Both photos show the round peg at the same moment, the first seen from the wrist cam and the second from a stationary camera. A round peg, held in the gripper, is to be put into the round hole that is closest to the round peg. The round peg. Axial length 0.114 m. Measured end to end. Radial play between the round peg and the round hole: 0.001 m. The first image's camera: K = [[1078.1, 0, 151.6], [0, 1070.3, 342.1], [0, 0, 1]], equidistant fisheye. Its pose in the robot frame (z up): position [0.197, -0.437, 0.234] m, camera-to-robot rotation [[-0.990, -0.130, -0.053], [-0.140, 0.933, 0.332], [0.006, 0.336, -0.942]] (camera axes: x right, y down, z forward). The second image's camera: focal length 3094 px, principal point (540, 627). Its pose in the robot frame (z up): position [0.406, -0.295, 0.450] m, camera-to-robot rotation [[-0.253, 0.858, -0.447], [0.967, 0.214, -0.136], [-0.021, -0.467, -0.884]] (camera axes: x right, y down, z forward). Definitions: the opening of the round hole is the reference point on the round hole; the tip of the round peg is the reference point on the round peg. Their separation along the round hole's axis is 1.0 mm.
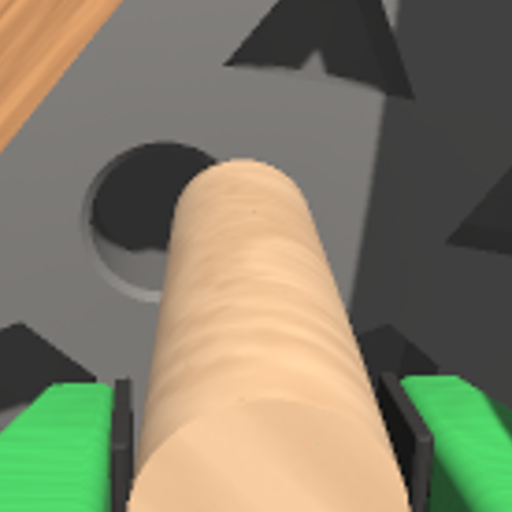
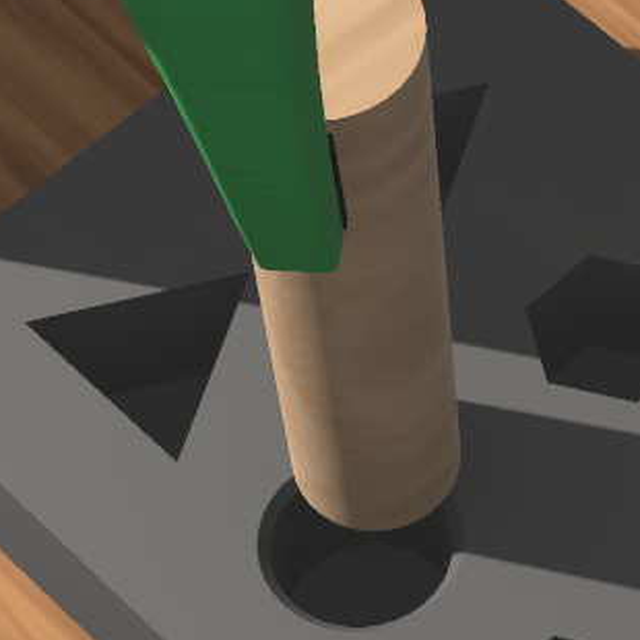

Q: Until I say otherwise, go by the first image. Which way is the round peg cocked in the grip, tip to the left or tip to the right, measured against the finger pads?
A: Right
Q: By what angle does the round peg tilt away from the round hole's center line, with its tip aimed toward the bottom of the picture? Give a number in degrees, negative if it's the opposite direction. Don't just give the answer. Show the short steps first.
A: Tip at (241, 227)
50 mm back along its center line: (249, 310)
If it were straight, that would be at (271, 306)
The difference has a component of 4.5 px toward the bottom of the picture
At about 6.42 px/mm, that's 4.5 / 6.42 = 0.7 mm
Its tail end leans asin(0.7 / 50) = 1° that way, so its tip points toward the top of the picture
Final answer: -1
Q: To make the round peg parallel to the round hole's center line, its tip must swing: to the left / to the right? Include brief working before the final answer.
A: Tip at (241, 227)
50 mm back along its center line: (249, 310)
If it were straight, that would be at (271, 306)
The difference has a component of 20.9 px to the left
At about 6.74 px/mm, that's 20.9 / 6.74 = 3.1 mm
Its tail end leans asin(3.1 / 50) = 4° that way, so its tip points to the right
Final answer: Left
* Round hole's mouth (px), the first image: (163, 224)
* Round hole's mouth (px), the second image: (360, 540)
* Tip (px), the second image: (376, 455)
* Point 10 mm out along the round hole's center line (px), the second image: (355, 508)
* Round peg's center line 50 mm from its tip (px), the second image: (354, 292)
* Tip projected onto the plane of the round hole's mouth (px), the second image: (376, 458)
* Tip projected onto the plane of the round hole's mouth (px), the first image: (241, 226)
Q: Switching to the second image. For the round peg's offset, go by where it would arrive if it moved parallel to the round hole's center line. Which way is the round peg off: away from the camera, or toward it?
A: away
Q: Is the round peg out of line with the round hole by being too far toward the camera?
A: No
